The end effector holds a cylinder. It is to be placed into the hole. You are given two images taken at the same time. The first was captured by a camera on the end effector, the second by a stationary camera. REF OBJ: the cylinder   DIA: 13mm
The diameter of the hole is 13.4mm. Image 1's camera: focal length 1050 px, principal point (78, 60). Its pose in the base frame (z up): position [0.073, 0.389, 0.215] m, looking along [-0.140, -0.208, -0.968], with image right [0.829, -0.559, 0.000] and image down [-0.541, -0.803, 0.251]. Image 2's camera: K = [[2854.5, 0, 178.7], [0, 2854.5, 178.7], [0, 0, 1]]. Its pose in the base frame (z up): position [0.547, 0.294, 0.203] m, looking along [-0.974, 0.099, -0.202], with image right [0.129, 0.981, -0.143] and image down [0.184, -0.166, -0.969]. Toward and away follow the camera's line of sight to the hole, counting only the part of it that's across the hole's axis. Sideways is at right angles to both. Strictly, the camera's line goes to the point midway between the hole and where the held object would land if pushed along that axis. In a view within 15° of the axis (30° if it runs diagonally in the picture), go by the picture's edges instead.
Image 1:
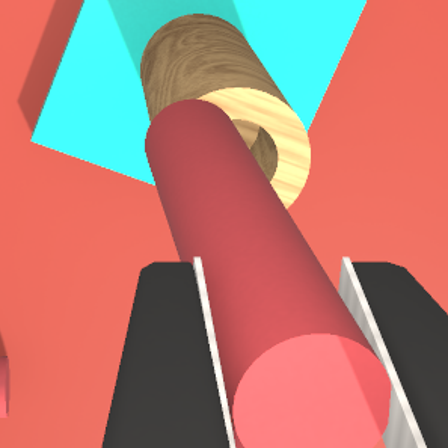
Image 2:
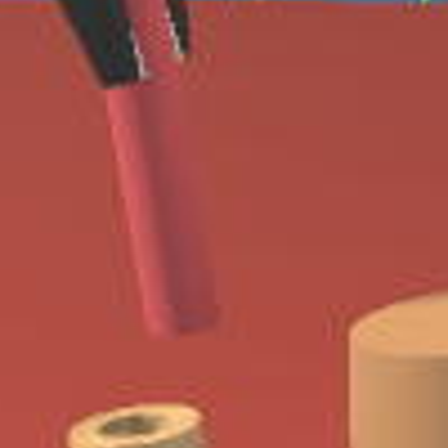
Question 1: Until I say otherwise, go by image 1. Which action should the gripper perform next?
Swing the cylinder's back end 3° to the left, pivoting on its tip. Move the cylinder 5.3 mm to the right and 10.8 mm further from the camera. Then slide it straight in.

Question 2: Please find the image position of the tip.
(190, 143)

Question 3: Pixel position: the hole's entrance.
(235, 160)

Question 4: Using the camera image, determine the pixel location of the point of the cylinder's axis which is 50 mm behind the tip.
(272, 318)

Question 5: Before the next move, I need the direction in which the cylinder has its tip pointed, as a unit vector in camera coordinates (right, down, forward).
[-0.05, -0.25, 0.97]

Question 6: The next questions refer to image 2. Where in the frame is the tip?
(184, 324)

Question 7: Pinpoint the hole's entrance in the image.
(134, 425)

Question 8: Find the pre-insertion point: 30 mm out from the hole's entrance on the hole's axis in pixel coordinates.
(109, 262)

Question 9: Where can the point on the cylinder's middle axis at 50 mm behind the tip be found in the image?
(136, 52)

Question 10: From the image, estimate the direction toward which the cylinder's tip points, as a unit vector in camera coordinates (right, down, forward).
[0.17, 0.96, 0.24]

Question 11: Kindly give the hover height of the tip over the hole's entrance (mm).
15.8 mm

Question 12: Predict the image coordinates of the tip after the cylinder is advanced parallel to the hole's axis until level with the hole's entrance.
(197, 409)

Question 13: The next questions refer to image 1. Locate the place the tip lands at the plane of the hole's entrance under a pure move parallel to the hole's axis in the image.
(180, 109)
